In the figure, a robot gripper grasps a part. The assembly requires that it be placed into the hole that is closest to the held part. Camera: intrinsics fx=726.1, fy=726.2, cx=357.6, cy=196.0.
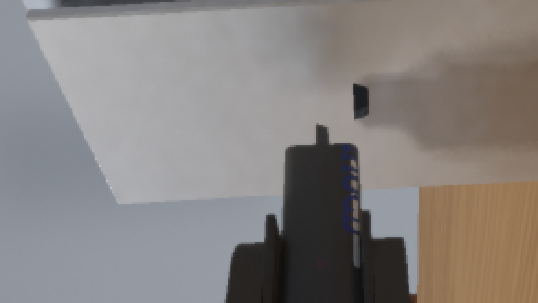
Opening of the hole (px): (361, 101)
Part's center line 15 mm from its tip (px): (323, 219)
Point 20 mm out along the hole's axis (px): (367, 202)
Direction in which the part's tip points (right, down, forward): [-0.03, -0.81, 0.58]
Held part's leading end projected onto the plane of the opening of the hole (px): (322, 105)
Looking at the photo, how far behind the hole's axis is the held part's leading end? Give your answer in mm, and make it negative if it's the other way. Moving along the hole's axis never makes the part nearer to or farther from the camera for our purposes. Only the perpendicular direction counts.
1
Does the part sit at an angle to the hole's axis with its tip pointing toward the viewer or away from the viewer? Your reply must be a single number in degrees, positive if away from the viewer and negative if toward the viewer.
-1.9
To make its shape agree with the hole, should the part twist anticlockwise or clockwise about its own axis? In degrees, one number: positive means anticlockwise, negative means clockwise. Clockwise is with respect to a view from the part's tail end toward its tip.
0.0
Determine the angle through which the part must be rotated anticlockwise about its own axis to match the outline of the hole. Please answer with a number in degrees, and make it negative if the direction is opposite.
0.0
